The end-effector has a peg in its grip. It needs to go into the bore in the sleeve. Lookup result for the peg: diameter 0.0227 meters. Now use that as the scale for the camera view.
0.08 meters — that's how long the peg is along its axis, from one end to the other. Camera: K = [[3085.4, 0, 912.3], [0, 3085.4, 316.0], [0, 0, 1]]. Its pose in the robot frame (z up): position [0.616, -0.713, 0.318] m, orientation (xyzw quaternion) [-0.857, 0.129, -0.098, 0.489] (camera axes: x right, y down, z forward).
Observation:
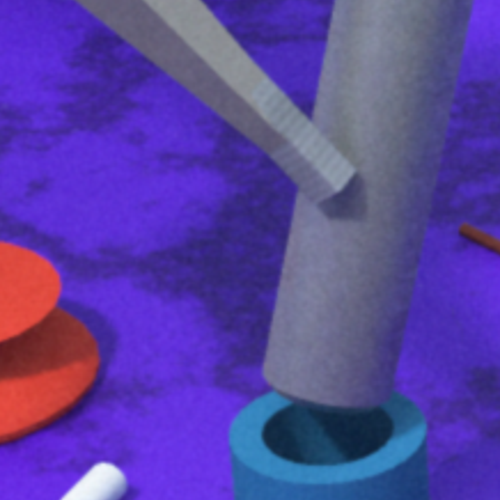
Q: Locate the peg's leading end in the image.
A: (325, 393)

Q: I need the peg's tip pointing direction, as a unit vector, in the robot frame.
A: [-0.27, -0.17, -0.95]

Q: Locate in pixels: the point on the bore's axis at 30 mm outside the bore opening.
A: (318, 283)

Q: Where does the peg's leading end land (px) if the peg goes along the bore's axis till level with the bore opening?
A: (327, 430)

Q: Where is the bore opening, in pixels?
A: (327, 430)

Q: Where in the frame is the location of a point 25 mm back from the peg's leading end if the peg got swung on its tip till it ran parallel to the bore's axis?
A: (317, 269)

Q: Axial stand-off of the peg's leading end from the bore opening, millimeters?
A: 7.7 mm

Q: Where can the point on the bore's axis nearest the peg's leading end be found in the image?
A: (325, 393)

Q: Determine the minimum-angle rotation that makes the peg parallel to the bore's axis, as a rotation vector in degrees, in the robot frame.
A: [10, -15, 0]

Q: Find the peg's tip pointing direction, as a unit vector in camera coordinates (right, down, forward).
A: [-0.24, 0.93, 0.26]

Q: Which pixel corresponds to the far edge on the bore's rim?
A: (325, 396)

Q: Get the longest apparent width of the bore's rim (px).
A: 132

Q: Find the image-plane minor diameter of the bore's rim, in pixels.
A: 69

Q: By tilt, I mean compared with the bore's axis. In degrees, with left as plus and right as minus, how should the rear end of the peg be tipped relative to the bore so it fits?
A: +14°

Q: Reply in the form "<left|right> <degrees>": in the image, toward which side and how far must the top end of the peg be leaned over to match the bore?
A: left 14

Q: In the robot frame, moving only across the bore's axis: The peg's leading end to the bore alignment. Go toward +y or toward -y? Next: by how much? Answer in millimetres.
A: 0.0 mm

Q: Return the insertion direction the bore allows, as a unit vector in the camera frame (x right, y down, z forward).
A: [-0.04, 0.86, 0.50]

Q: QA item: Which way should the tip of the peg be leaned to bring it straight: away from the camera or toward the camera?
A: The tip should be leaned 12° away from the camera.
